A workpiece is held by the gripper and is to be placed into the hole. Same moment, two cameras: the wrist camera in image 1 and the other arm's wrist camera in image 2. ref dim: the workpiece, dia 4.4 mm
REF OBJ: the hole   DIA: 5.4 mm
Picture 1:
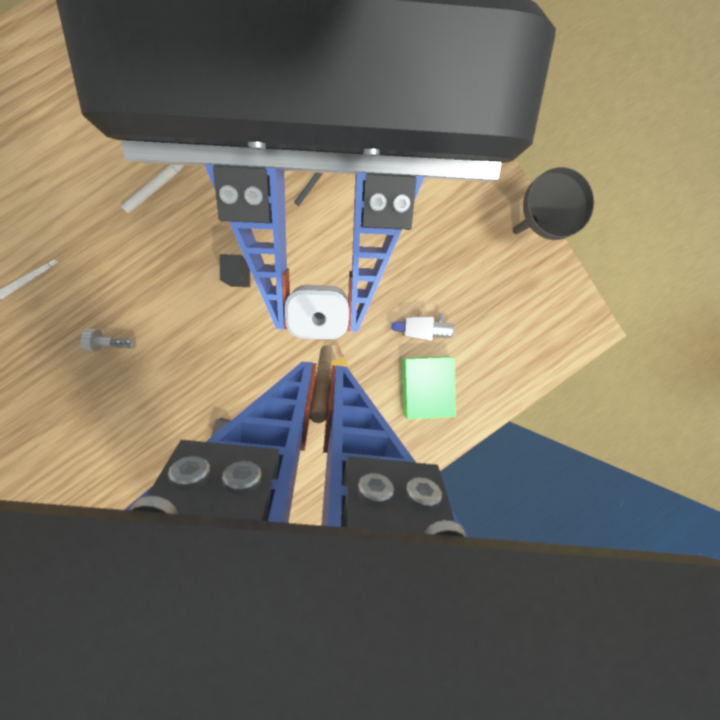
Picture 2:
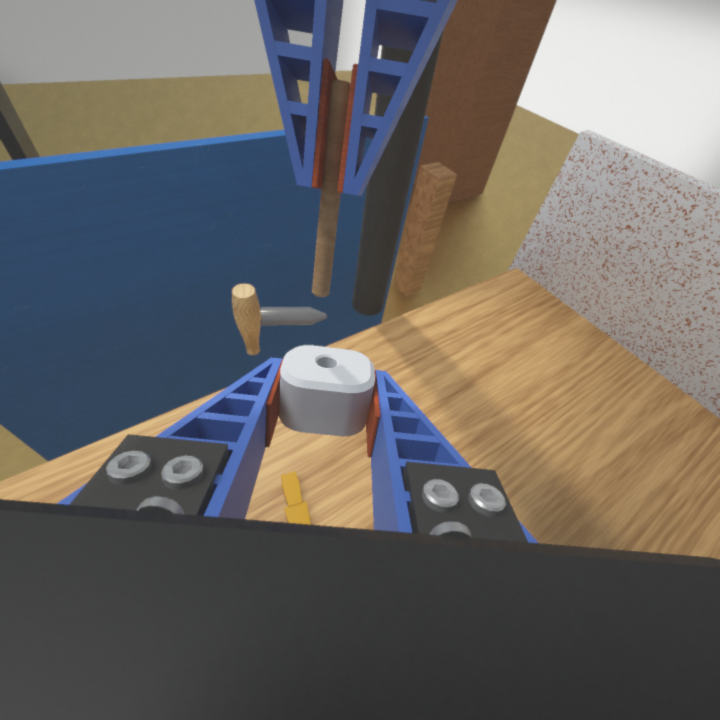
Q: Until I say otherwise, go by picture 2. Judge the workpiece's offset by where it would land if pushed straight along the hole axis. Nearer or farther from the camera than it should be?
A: farther

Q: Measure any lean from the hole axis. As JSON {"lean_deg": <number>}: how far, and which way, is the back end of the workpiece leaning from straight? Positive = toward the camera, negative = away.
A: {"lean_deg": -3}

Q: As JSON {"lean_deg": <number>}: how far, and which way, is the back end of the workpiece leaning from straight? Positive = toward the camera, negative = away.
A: {"lean_deg": -3}

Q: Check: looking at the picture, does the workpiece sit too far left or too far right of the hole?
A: Too far left
